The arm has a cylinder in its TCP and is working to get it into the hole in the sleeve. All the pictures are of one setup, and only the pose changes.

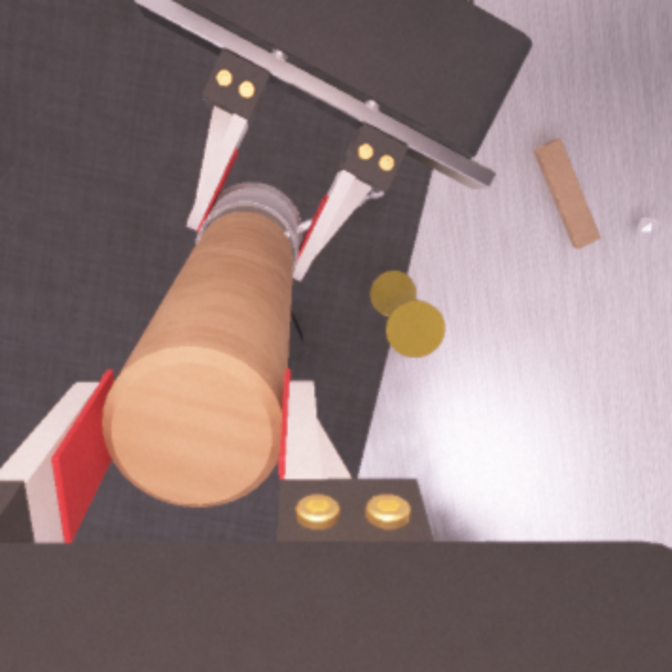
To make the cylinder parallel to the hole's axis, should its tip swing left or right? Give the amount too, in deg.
0°

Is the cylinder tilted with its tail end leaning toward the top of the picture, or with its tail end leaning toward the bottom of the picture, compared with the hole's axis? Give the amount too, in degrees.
0°

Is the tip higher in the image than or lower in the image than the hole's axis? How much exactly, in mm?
0 mm

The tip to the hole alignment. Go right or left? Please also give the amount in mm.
0 mm

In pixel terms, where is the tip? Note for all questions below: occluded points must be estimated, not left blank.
(245, 258)

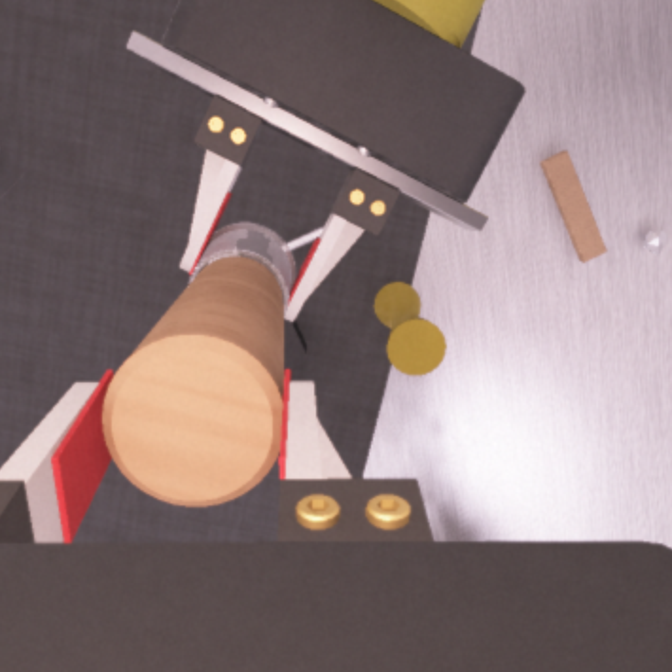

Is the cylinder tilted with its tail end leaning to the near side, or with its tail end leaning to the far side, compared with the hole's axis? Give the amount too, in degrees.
near side, 10°

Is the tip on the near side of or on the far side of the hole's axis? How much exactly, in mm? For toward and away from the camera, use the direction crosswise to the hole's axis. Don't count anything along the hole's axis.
0 mm

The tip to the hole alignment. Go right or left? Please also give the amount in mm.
0 mm

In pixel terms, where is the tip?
(236, 302)

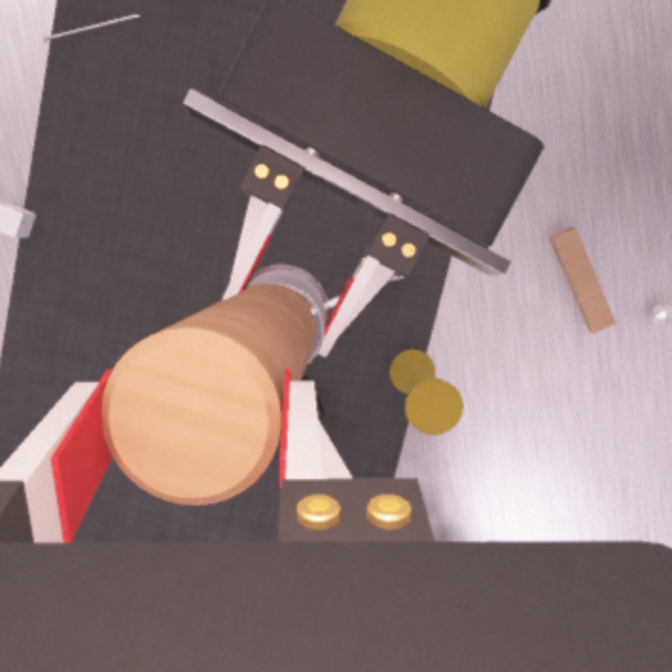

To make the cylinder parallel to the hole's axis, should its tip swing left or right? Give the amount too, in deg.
left, 2°

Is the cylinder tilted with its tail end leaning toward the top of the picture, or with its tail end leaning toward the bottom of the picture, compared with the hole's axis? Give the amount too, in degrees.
up, 7°

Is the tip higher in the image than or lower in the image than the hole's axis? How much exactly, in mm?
higher, 4 mm

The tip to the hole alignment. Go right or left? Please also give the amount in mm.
right, 1 mm

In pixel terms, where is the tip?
(269, 329)

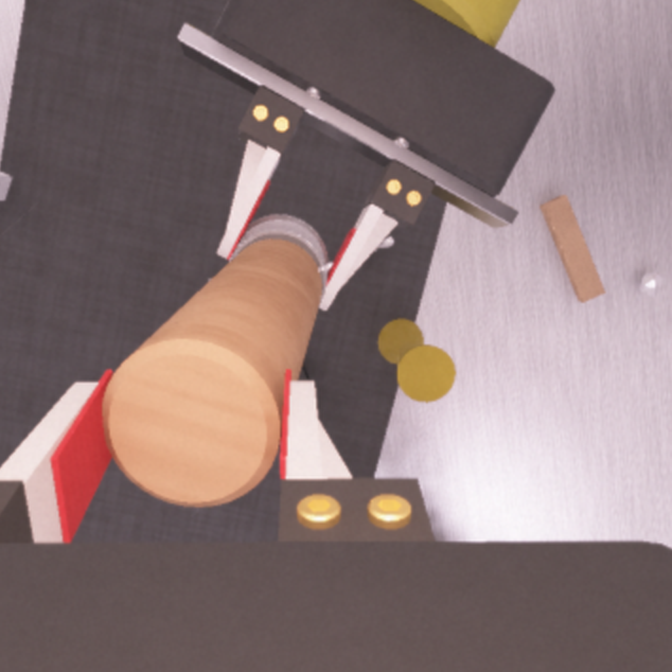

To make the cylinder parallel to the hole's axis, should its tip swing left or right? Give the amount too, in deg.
left, 5°

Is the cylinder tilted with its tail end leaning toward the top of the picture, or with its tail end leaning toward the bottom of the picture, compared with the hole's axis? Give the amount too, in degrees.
0°

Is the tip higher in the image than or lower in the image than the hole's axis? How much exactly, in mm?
0 mm

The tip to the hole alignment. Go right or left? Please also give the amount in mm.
0 mm

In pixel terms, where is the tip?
(275, 285)

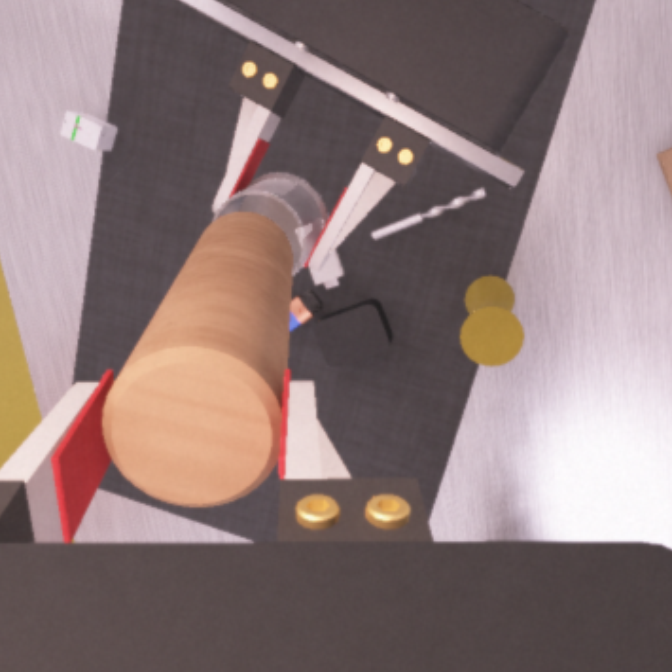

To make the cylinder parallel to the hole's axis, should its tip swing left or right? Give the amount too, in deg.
right, 14°

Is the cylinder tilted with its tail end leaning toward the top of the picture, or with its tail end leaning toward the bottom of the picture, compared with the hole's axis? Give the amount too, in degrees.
0°

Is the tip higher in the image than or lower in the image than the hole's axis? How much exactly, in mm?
lower, 3 mm

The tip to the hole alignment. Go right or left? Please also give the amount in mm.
0 mm

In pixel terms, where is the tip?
(245, 258)

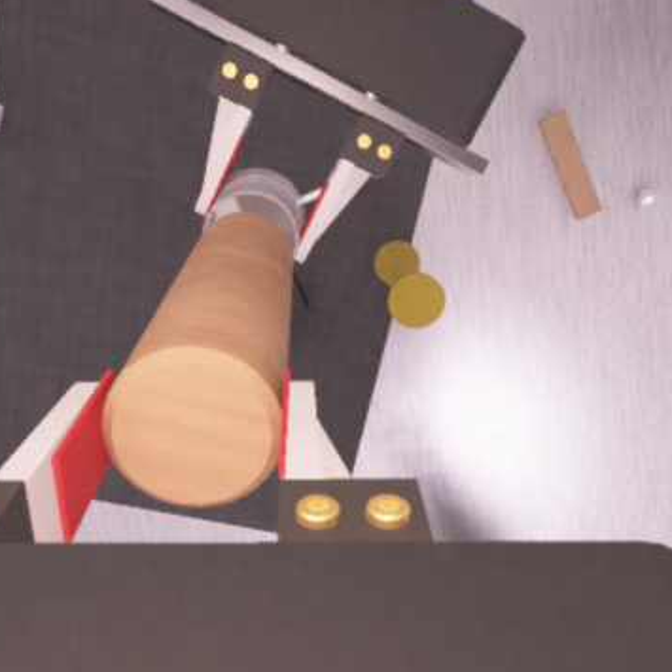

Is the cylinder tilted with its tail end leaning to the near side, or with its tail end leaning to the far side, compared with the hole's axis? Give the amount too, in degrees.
near side, 4°

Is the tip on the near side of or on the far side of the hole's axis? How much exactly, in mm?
0 mm

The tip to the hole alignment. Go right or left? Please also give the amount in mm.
0 mm

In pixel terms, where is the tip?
(245, 258)

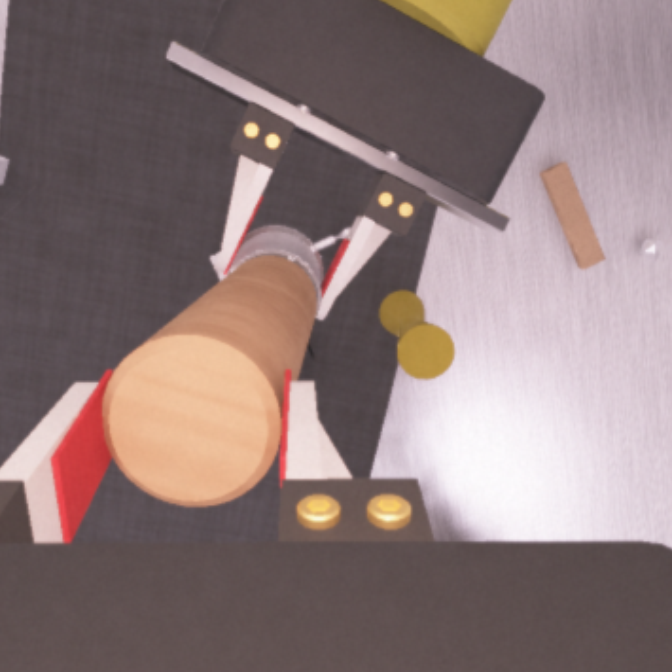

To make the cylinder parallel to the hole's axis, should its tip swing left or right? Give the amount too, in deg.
left, 5°

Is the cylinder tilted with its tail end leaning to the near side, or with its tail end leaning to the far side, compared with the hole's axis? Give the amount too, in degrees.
near side, 7°

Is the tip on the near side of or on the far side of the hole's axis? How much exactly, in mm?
near side, 2 mm

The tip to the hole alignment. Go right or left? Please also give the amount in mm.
0 mm

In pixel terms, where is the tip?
(270, 302)

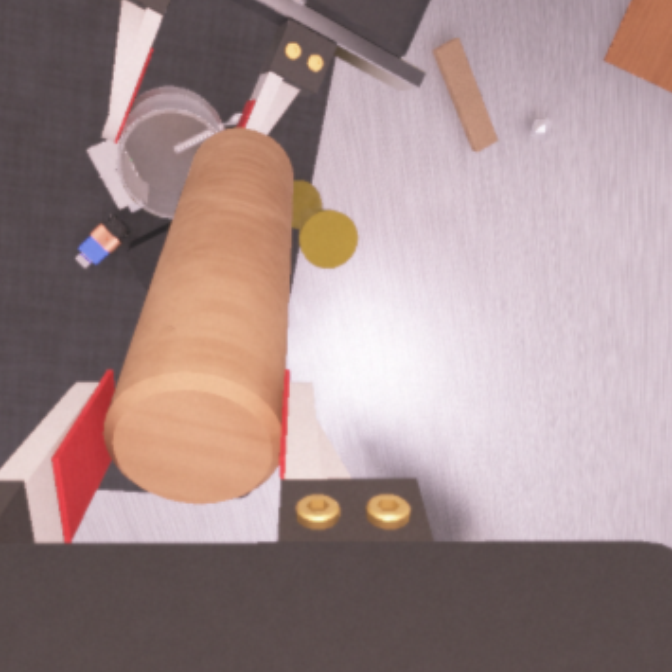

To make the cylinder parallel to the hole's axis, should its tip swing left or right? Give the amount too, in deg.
left, 10°

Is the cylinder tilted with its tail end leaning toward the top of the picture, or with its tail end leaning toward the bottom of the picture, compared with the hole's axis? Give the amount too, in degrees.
down, 8°

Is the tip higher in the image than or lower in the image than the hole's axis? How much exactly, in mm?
lower, 2 mm

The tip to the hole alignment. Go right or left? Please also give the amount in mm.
left, 20 mm

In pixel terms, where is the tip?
(242, 175)
